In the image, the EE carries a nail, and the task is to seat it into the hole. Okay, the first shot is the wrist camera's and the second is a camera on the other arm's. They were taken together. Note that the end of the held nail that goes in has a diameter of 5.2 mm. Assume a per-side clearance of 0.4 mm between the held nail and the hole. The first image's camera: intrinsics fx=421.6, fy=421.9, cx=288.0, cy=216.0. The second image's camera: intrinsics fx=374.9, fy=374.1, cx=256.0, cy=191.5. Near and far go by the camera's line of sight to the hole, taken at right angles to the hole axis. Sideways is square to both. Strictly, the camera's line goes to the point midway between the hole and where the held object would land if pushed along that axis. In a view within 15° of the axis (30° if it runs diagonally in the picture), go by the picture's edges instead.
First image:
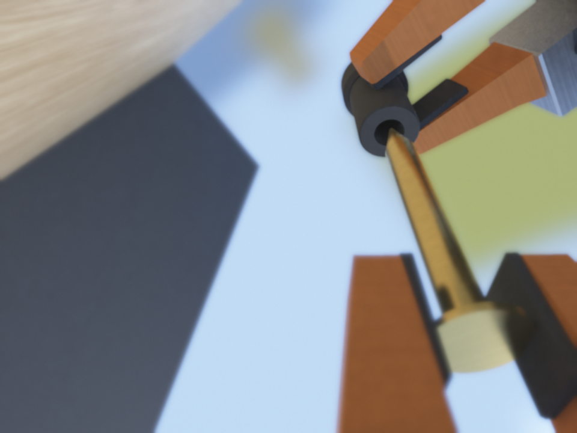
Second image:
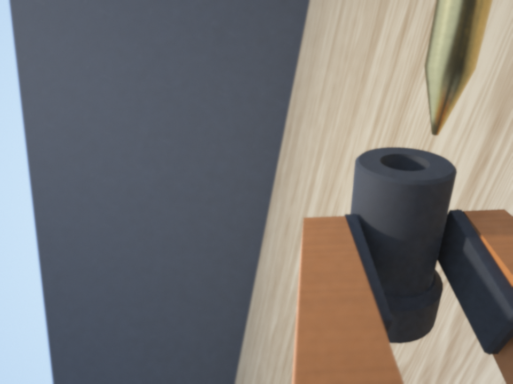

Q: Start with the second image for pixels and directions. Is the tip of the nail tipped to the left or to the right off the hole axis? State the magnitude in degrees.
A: 1° left
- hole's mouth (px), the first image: (389, 132)
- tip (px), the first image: (391, 129)
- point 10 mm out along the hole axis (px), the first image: (398, 160)
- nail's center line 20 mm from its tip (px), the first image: (416, 193)
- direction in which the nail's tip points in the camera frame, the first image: [-0.01, -0.64, 0.77]
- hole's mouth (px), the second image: (404, 161)
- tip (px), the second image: (435, 134)
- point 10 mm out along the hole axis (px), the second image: (416, 82)
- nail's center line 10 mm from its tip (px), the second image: (453, 46)
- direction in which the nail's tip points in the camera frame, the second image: [0.02, 0.89, 0.46]
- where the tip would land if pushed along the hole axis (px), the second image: (429, 164)
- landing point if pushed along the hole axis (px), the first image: (387, 119)
